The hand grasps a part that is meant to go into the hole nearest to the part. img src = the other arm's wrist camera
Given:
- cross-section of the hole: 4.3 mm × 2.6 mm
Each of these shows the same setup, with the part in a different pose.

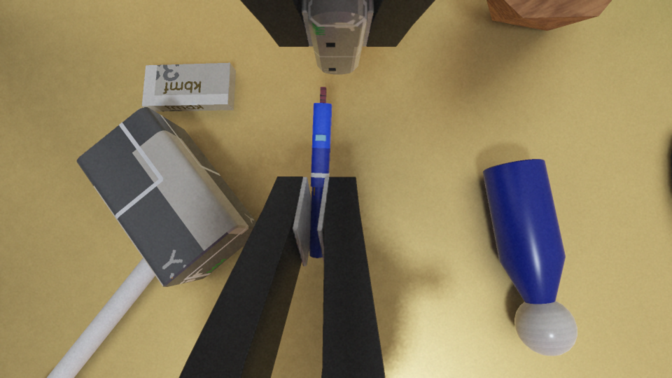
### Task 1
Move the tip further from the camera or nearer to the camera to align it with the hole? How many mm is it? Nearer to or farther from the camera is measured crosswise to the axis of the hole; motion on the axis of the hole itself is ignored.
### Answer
1 mm nearer

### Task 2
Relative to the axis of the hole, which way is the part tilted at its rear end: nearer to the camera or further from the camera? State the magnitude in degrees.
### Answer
1° further

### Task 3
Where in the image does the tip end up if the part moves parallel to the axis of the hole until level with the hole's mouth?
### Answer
(323, 70)

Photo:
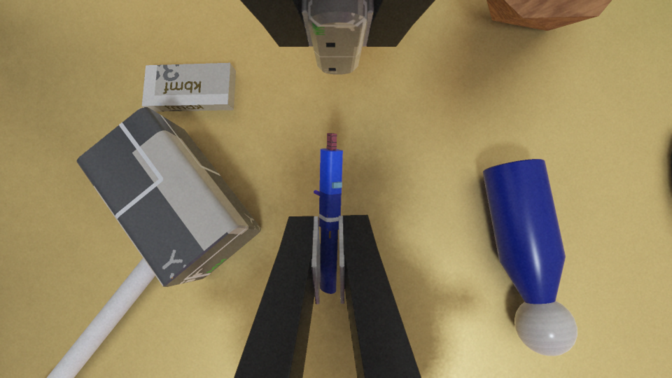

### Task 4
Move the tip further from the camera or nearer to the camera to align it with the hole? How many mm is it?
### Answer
0 mm

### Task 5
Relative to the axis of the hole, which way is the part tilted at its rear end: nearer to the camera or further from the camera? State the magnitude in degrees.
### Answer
9° further

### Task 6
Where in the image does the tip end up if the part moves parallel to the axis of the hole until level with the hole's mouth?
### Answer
(331, 69)

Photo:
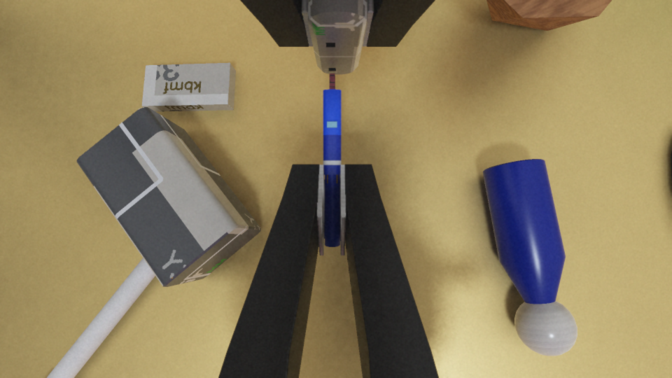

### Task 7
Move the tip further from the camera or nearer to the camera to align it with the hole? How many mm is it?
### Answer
0 mm

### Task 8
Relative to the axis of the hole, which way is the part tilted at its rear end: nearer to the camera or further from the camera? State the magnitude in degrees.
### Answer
0°

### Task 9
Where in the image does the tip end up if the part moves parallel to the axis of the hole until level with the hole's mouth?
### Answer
(332, 69)

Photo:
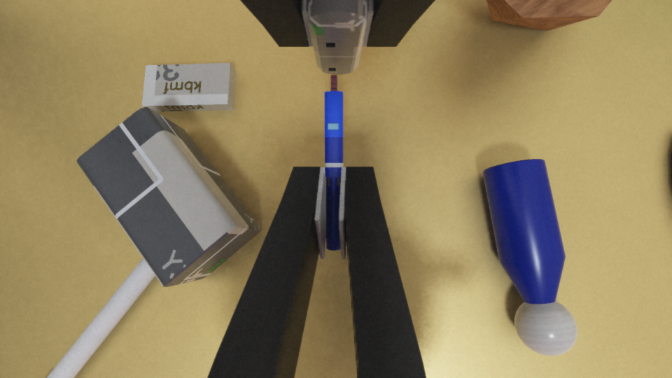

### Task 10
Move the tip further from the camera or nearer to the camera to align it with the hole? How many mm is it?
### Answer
1 mm further

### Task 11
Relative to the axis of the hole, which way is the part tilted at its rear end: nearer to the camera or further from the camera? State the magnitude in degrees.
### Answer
0°

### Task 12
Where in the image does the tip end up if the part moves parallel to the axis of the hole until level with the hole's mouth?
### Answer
(334, 68)
